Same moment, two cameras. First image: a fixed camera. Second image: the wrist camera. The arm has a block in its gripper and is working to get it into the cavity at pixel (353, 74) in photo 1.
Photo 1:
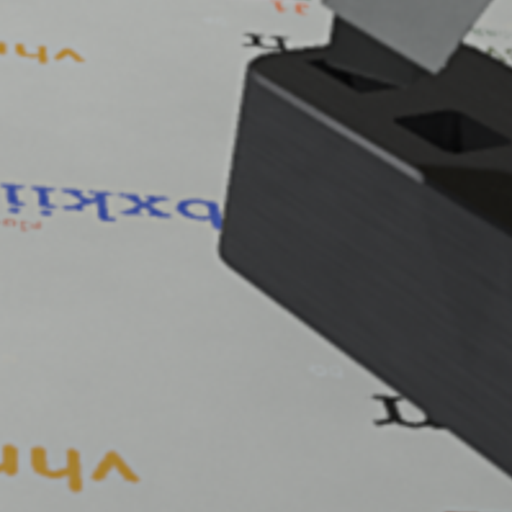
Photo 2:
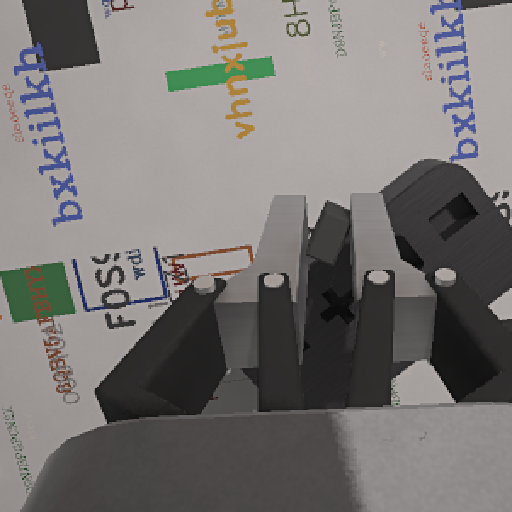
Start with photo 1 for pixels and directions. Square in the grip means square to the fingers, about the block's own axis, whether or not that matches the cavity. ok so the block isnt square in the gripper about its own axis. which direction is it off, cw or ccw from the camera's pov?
cw
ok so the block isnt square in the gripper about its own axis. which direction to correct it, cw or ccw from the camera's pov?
ccw
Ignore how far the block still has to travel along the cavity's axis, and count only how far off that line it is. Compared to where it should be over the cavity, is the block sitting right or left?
right
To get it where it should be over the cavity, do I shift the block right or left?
left
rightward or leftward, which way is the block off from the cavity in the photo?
rightward
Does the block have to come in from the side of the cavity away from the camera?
No
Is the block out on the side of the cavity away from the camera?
No
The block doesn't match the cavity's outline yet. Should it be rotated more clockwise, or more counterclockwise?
It should be rotated more clockwise.
